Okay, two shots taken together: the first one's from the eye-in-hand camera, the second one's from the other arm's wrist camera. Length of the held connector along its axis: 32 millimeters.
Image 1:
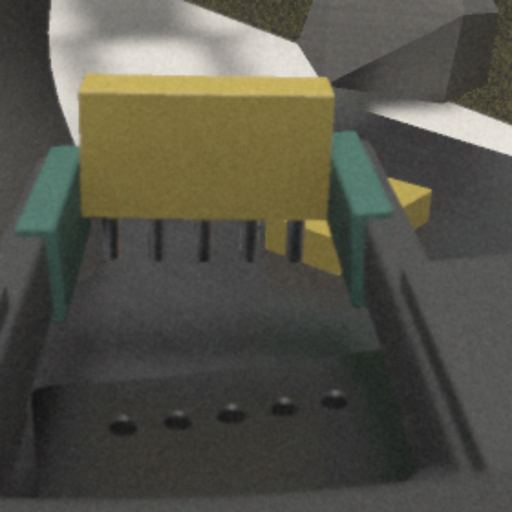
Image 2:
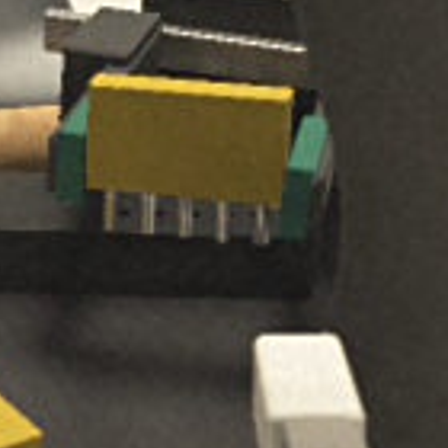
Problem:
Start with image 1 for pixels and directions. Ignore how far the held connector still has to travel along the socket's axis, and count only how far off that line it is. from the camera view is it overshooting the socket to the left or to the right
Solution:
to the left
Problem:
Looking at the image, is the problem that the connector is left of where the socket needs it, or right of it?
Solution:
It's left of it.
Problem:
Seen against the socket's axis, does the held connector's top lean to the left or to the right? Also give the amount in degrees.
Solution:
Right, 1°
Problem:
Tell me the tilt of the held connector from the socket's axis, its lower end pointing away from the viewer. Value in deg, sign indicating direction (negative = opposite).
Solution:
+3
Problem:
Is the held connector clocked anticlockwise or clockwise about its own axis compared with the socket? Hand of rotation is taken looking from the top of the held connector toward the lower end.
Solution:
Clockwise
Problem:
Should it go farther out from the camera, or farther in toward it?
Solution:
Farther in toward the camera, 33.7 mm.
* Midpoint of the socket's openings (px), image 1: [231, 414]
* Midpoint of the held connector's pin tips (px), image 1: [203, 258]
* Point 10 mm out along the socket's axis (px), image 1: [233, 358]
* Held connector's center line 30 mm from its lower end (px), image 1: [206, 97]
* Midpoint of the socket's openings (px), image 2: [190, 213]
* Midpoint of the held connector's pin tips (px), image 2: [184, 234]
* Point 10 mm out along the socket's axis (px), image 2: [192, 174]
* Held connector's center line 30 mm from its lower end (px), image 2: [190, 97]
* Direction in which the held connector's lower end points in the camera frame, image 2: [-0.02, 0.95, 0.32]
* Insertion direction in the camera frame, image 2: [-0.02, 0.92, 0.38]
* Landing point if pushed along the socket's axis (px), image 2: [182, 275]
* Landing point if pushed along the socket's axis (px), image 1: [202, 305]
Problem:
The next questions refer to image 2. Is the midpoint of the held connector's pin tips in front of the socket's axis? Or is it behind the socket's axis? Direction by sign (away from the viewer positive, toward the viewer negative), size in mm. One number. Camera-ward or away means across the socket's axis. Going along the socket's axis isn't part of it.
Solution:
-34.0
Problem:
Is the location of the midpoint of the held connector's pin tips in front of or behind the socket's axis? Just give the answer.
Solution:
In front
